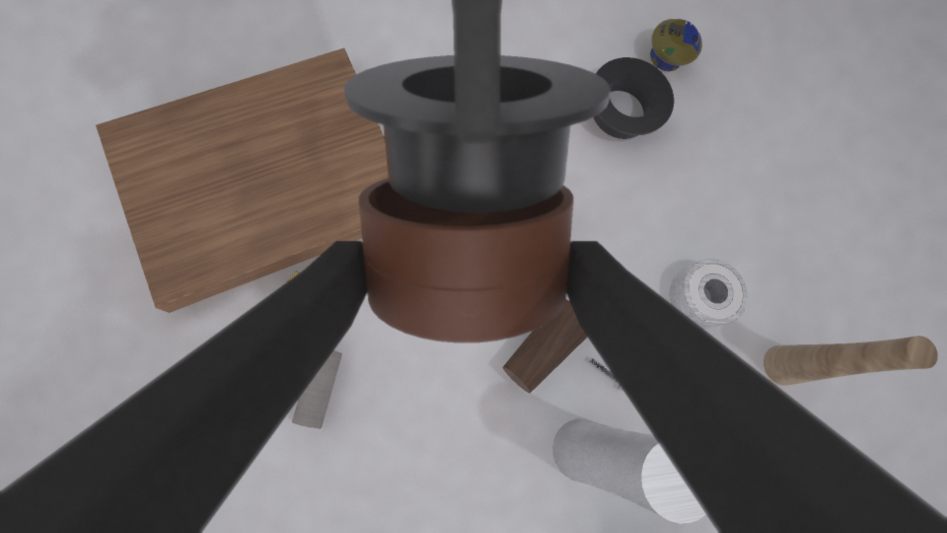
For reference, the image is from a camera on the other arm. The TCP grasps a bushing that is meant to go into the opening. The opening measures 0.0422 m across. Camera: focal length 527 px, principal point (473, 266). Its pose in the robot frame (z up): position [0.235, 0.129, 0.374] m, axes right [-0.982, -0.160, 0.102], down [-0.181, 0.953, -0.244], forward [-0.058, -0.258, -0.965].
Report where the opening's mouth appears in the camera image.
(466, 193)

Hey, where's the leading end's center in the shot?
(476, 172)

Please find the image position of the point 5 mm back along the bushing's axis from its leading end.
(476, 150)

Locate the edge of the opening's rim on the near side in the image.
(465, 226)

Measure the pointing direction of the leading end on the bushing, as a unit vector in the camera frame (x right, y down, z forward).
[0.00, 0.84, 0.55]

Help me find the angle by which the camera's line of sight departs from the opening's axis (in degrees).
74

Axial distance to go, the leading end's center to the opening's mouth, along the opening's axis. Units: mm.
3.6 mm

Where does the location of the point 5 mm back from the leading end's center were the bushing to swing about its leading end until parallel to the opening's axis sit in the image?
(476, 149)

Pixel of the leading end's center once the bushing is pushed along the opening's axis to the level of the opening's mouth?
(476, 188)

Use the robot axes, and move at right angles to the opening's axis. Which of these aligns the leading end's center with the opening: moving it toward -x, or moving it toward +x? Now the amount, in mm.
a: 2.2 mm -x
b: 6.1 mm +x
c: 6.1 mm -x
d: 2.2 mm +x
d

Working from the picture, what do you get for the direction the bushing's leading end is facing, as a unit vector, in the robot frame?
[-0.18, 0.66, -0.73]

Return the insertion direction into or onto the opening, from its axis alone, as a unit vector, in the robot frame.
[-0.19, 0.76, -0.62]

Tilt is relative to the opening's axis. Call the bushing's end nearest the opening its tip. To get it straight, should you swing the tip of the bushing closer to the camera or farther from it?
closer

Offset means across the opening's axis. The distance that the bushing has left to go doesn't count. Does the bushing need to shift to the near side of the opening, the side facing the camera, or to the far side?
near

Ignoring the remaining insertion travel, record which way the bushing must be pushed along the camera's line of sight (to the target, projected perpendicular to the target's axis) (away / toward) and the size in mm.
Toward, 4.1 mm
